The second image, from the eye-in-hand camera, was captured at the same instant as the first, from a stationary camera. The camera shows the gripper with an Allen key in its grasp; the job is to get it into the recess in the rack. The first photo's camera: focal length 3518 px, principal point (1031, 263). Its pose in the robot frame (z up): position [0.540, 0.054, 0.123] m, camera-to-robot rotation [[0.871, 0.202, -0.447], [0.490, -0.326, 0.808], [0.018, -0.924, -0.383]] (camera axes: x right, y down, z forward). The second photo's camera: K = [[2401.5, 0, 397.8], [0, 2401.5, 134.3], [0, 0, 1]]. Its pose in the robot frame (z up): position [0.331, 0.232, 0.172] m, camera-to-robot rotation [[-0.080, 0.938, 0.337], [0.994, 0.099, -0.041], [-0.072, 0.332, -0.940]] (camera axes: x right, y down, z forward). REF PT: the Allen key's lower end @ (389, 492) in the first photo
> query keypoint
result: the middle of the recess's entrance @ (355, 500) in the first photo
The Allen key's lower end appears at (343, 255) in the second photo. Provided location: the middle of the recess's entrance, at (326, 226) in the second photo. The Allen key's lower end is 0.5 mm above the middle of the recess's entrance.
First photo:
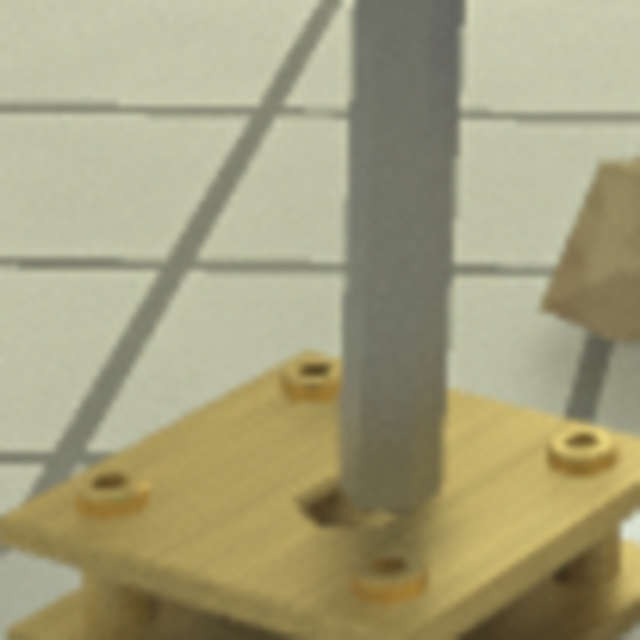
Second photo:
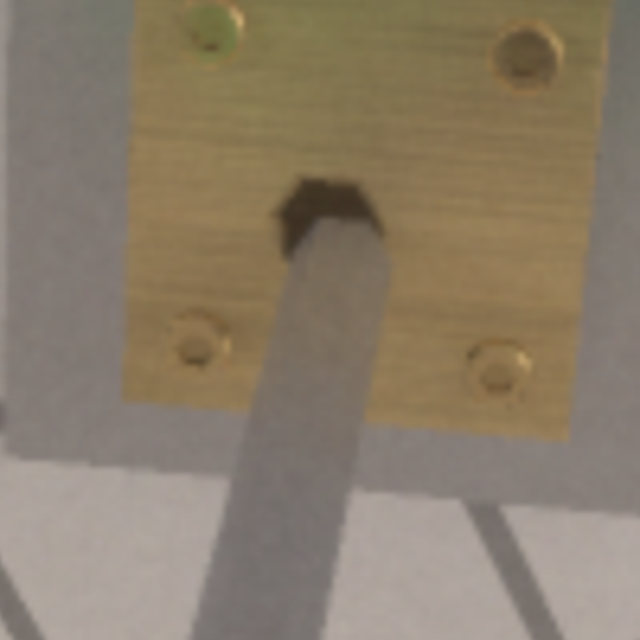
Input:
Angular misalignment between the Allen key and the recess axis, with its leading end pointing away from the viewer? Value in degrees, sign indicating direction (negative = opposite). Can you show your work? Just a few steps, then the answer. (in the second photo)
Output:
If it were straight, the Allen key would be seen about 23° from end-on
It's seen about 30° from end-on
Its tail end leans 30 - 23 = 7° away from the viewer, so its leading end points toward the viewer
Final answer: -7

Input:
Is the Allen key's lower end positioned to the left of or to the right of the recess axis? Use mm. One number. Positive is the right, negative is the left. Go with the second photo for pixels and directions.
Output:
1.7

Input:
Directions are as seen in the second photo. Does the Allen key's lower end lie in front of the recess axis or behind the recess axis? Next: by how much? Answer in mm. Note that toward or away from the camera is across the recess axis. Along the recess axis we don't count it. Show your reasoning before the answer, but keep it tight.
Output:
The second photo: leading end at (343, 255), recess at (326, 226)
The first photo: leading end at (389, 492), recess at (355, 500)
Let g be the gap along the axis, d the offset away from the second photo's camera, and s the offset to the right in the second photo
s ≈ 1.7 mm
In the second photo it looks 1.7 mm out along the axis: 0.38 g + 0.92 d - 0.01 s = 1.7
In the first photo it looks 0.4 mm out along the axis: 0.9 g - 0.34 d + 0.28 s = 0.4
Solving: g = 0.5 mm, d = 1.6 mm
Final answer: 1.6 mm behind
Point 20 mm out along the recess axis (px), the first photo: (338, 227)
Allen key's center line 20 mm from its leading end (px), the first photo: (400, 229)
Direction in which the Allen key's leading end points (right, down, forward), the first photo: [-0.12, 0.89, 0.44]
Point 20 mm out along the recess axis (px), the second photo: (294, 344)
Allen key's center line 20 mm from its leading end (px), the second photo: (308, 408)
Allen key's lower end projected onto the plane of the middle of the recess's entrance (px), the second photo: (343, 253)
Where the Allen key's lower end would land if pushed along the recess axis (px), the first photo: (389, 499)

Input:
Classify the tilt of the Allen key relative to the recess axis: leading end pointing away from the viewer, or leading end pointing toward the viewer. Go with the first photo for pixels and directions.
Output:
Away

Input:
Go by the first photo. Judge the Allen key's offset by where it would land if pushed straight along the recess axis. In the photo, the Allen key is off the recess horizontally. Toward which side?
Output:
The right side

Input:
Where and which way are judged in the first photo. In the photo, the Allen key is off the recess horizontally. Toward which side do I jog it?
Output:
The left side
